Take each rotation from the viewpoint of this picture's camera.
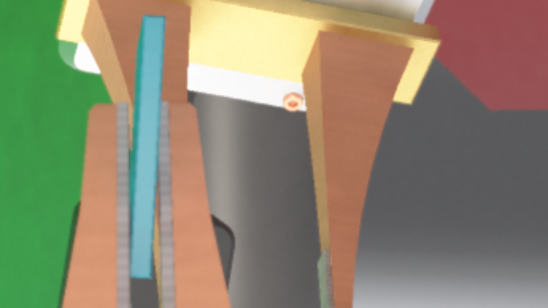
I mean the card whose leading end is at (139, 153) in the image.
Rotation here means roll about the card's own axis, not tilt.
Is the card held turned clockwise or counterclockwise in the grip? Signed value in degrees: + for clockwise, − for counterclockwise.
+4

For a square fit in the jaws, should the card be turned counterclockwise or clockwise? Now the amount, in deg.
counterclockwise, 4 degrees
